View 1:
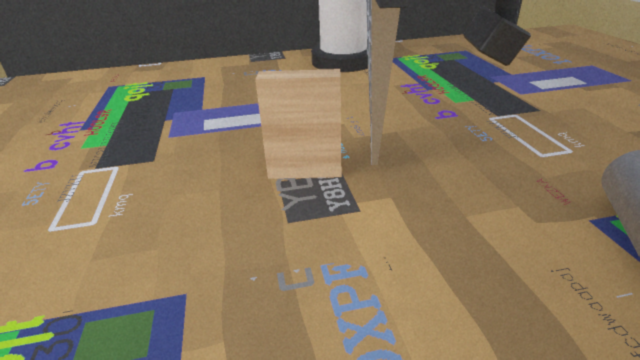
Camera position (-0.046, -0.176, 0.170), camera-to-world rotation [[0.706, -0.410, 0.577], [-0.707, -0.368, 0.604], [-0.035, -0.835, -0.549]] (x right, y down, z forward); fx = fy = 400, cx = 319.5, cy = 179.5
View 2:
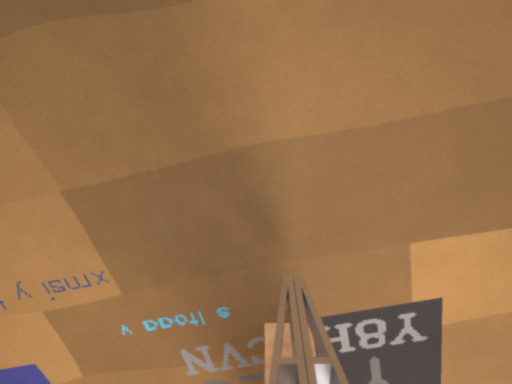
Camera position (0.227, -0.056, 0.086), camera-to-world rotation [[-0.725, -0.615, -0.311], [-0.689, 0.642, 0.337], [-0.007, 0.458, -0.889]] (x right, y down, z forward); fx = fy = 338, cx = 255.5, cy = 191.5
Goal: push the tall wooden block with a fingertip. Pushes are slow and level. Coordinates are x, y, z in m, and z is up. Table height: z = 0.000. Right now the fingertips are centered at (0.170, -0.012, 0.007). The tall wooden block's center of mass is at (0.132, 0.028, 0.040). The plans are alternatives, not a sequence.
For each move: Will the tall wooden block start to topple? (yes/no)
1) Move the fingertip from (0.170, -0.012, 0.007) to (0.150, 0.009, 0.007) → no
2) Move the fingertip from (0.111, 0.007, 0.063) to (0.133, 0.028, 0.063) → yes
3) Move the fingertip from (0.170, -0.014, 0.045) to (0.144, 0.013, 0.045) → no
